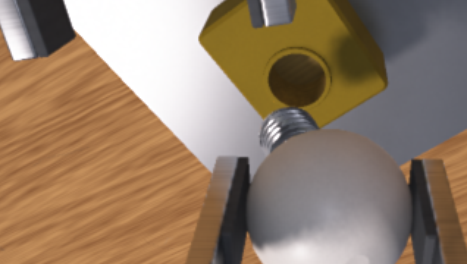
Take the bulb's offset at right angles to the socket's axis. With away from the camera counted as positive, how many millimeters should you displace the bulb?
-4.2 mm

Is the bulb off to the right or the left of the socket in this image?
The left

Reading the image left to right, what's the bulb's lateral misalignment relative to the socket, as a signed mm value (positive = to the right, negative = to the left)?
-1.1 mm

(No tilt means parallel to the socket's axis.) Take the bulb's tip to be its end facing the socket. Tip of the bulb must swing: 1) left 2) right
2

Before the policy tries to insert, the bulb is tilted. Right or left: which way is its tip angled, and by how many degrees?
Left, 17.9 degrees

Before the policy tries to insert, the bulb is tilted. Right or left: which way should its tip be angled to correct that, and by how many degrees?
Right, 17.9 degrees
